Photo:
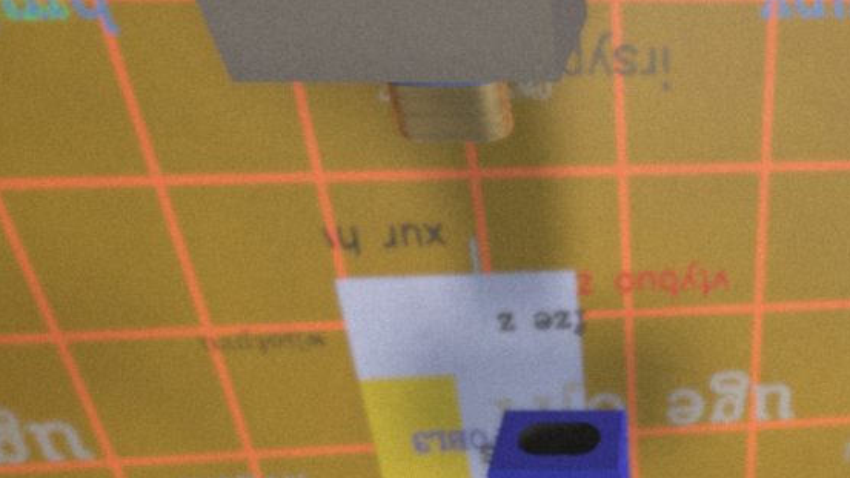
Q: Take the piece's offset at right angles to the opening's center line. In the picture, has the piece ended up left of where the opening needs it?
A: Yes
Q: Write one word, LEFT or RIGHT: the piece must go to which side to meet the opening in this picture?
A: RIGHT
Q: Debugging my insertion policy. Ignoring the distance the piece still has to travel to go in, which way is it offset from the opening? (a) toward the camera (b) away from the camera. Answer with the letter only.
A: b
